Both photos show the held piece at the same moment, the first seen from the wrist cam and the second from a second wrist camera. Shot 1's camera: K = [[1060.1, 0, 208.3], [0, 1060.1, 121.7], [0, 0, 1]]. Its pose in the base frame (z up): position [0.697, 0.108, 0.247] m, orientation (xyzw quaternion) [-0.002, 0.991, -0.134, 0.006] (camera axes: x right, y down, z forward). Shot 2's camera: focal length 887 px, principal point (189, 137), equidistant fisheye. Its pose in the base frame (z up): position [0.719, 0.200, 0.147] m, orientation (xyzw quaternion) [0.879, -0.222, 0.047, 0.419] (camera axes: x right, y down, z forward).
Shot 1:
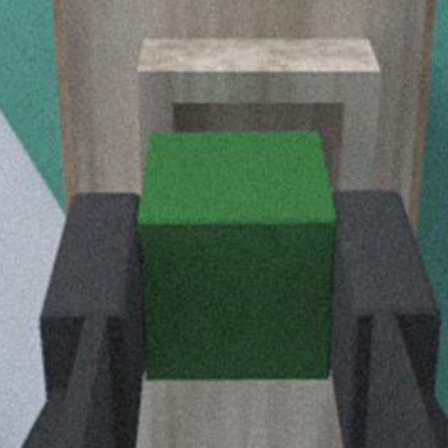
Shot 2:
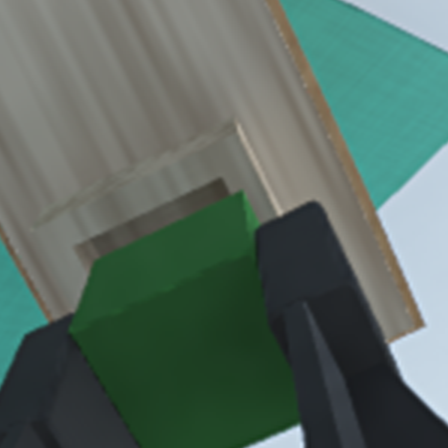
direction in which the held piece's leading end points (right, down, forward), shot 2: [0.02, -0.21, 0.98]
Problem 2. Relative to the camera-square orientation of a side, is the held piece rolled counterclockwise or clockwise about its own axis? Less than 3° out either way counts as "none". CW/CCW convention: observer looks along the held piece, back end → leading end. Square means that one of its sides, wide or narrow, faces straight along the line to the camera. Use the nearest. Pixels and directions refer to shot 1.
none
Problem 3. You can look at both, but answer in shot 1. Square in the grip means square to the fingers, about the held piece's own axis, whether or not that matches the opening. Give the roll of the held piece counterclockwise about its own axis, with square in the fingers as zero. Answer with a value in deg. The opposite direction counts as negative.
0
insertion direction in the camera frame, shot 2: [0.01, -0.20, 0.98]
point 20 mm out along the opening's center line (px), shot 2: (180, 329)
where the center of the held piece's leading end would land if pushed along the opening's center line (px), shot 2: (204, 274)
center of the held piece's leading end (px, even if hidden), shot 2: (204, 294)
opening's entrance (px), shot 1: (256, 179)
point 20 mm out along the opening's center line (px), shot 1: (260, 236)
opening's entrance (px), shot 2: (183, 283)
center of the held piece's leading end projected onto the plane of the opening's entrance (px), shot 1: (233, 179)
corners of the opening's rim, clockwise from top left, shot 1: (172, 102), (344, 102), (336, 251), (174, 251)
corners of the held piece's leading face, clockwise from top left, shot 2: (97, 260), (241, 192), (308, 325), (170, 387)
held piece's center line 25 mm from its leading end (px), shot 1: (236, 286)
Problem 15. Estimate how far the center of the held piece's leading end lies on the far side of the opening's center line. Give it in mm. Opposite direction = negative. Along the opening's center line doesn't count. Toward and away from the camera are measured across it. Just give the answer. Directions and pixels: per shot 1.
-0.3
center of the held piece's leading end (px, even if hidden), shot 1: (234, 204)
